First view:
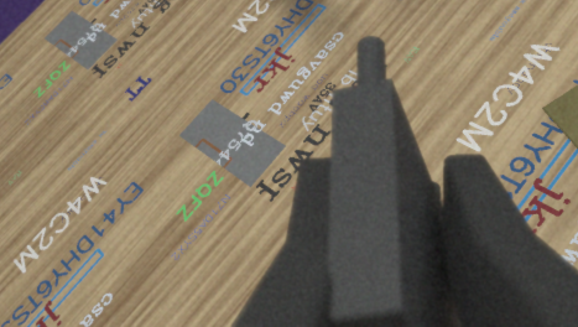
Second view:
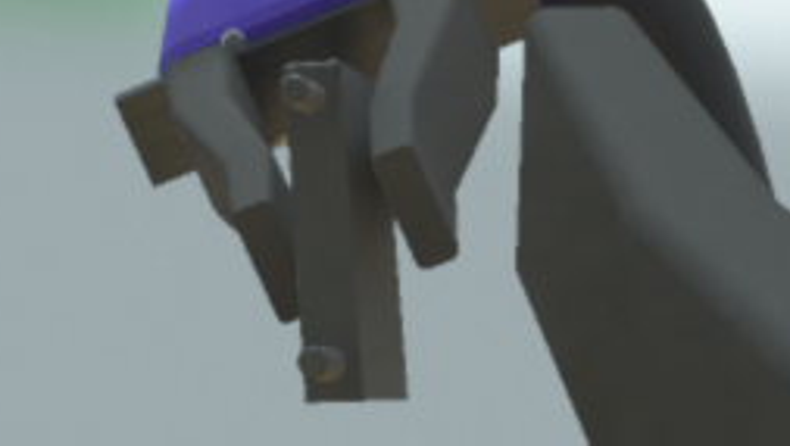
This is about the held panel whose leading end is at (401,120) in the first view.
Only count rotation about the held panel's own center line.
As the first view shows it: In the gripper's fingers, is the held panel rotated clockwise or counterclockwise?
counterclockwise

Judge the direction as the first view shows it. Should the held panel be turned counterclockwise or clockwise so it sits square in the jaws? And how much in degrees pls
clockwise, 18°

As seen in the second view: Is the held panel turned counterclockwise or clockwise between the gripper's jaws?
clockwise
